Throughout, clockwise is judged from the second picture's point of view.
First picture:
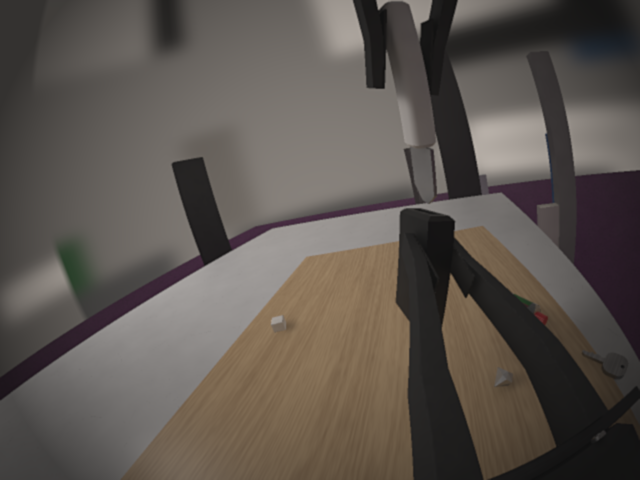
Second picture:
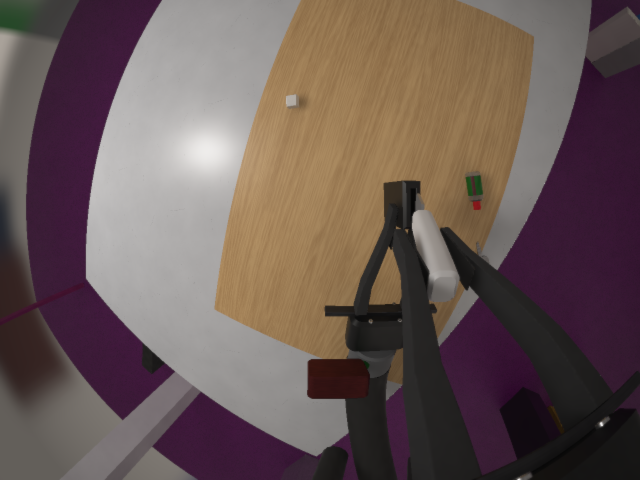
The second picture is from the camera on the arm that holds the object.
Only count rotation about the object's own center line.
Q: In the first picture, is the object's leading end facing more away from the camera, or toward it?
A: away
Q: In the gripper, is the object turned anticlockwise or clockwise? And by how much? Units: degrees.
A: anticlockwise, 3°
